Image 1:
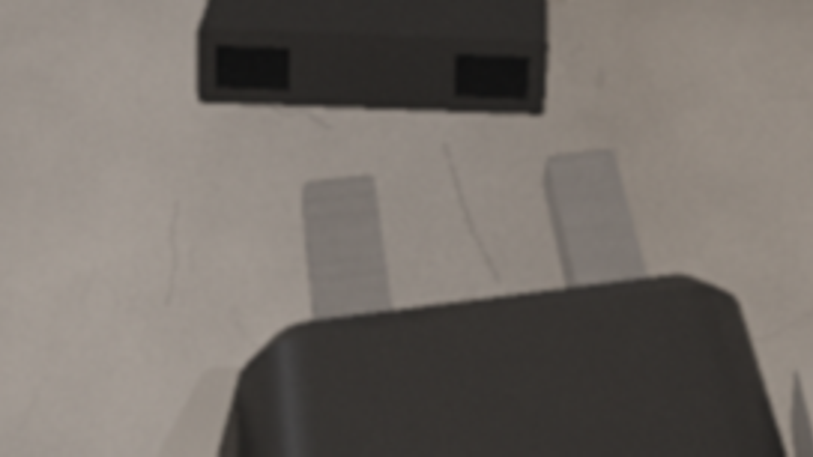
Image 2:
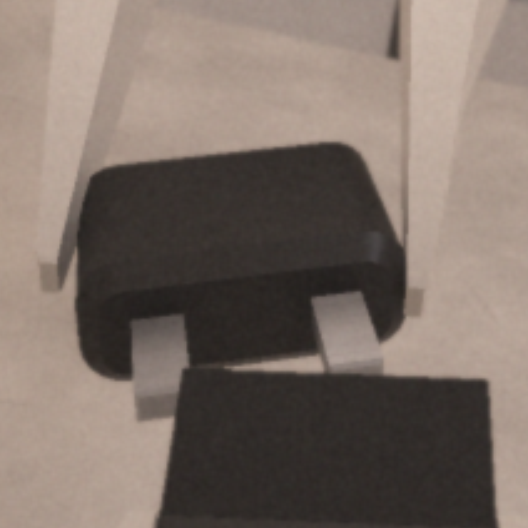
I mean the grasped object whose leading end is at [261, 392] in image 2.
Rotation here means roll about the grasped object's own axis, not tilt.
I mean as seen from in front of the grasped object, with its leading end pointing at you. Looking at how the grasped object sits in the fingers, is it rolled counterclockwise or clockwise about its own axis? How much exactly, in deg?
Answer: Counterclockwise, 5.9°
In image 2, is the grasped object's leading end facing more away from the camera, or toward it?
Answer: Toward
